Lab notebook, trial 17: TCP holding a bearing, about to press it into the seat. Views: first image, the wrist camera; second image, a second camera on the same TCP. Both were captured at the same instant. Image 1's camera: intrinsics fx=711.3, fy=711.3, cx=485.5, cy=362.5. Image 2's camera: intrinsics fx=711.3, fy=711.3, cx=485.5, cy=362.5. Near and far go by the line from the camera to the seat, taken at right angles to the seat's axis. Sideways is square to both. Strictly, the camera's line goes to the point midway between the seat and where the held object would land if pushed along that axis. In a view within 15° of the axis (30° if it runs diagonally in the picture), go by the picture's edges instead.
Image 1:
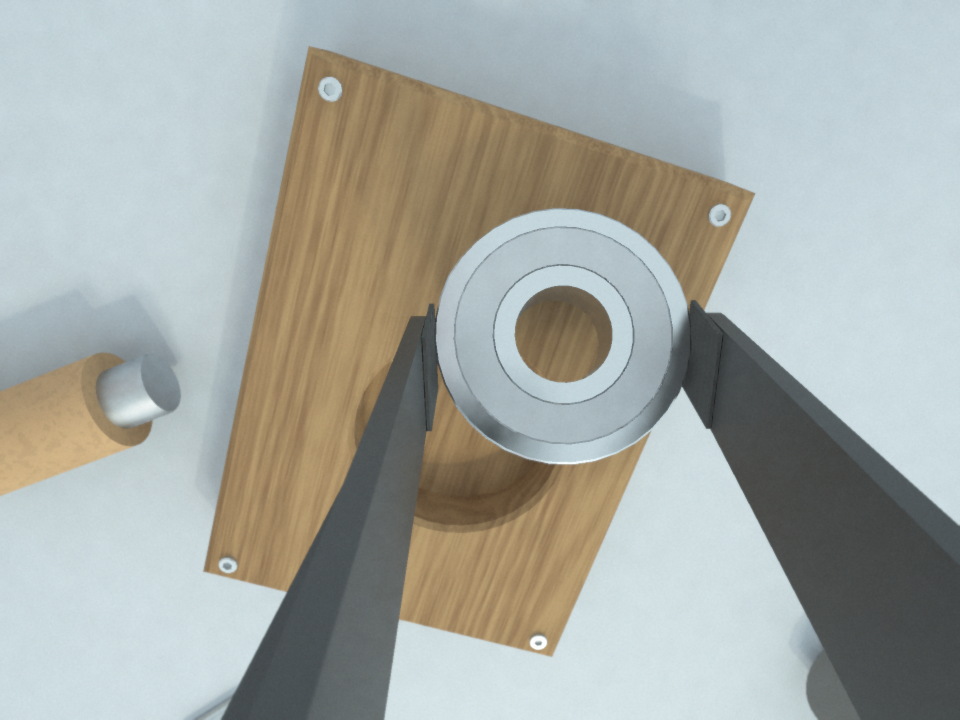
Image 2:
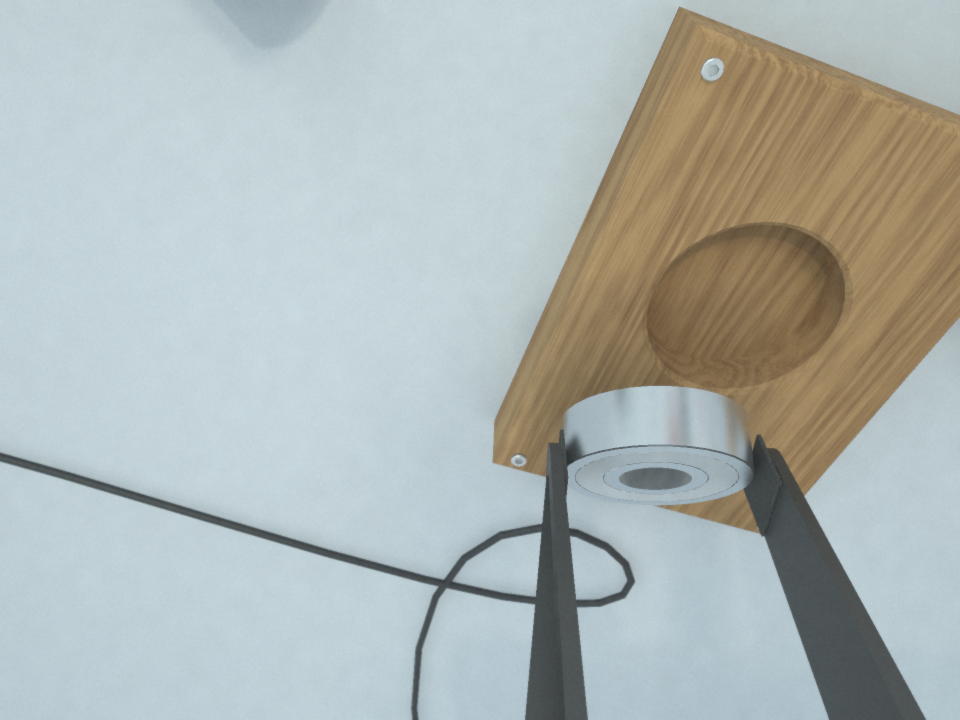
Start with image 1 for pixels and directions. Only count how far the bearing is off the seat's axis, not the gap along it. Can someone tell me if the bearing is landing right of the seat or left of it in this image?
It's landing right of it.
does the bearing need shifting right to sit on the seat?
no
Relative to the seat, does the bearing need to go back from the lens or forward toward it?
Back from the lens, 23.3 mm.
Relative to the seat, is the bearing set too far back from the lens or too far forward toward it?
Too far forward toward the lens, 23.3 mm.
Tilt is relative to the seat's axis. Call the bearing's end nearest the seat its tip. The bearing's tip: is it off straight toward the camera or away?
Away, by 27°.
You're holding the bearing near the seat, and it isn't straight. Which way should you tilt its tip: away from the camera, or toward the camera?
toward
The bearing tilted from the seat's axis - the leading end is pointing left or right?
left
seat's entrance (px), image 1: [457, 440]
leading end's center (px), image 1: [554, 343]
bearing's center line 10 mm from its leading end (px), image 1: [561, 336]
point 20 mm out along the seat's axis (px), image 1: [453, 491]
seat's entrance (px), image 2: [745, 315]
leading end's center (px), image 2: [652, 424]
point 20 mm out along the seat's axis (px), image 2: [770, 369]
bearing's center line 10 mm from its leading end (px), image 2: [654, 465]
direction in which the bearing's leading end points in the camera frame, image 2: [0.06, -0.89, 0.45]
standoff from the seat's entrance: 9.6 mm
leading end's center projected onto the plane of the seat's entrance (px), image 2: [646, 398]
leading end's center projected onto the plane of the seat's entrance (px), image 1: [549, 327]
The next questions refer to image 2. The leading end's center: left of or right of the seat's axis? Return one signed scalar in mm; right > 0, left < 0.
-26.8
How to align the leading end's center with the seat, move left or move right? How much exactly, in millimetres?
26.8 mm right
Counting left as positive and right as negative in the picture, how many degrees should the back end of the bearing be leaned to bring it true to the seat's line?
-12°
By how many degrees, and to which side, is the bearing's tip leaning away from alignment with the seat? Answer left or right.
12 degrees, right
